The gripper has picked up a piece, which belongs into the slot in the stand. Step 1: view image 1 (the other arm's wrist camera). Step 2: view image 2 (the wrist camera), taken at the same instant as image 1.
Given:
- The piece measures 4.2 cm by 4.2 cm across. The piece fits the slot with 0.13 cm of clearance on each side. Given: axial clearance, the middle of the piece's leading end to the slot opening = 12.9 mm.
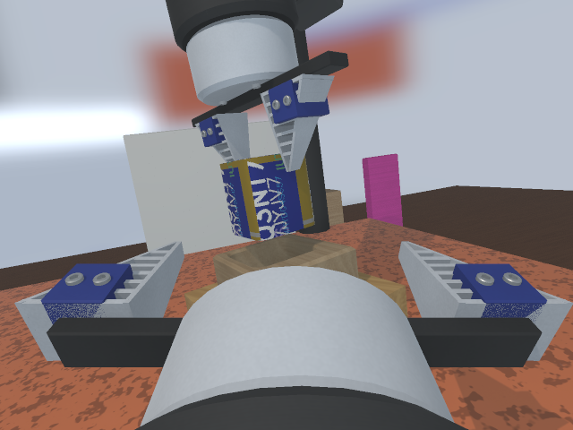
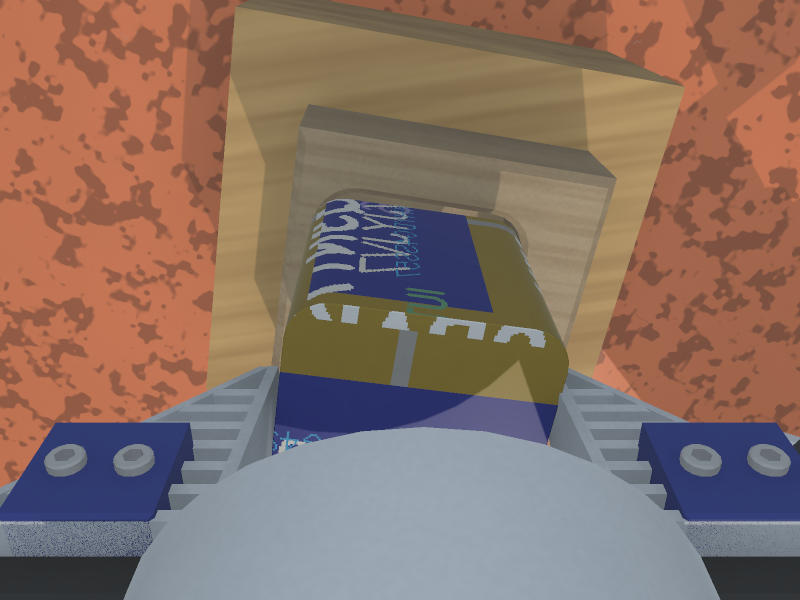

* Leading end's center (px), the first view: [273, 228]
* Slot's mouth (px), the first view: [271, 250]
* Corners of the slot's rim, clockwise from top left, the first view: [225, 254], [282, 237], [321, 246], [258, 268]
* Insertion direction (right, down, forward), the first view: [0.13, 0.98, 0.17]
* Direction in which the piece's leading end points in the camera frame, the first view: [0.15, 0.97, 0.17]
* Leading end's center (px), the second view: [404, 304]
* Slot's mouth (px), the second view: [409, 299]
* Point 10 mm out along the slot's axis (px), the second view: [411, 319]
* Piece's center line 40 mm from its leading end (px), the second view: [410, 415]
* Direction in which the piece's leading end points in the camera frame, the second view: [-0.02, -0.44, 0.90]
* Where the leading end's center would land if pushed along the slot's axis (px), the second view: [402, 279]
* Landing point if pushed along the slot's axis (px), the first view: [275, 248]
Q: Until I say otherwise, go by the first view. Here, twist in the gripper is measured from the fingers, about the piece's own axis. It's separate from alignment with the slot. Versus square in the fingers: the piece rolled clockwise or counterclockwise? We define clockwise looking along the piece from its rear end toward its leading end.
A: Clockwise
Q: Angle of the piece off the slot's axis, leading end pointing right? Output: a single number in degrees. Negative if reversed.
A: +1
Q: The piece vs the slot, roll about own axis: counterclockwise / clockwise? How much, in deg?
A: Counterclockwise, 1°
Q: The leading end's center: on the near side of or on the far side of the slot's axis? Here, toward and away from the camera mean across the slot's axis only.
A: Far side
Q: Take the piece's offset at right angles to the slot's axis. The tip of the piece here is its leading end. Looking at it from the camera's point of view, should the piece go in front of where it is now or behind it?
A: front
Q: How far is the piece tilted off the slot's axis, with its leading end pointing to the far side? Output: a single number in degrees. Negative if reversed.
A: 0
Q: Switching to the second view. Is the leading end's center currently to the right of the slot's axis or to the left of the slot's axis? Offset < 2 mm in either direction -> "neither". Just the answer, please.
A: neither
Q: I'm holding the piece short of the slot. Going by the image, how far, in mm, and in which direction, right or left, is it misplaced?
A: 1 mm, left
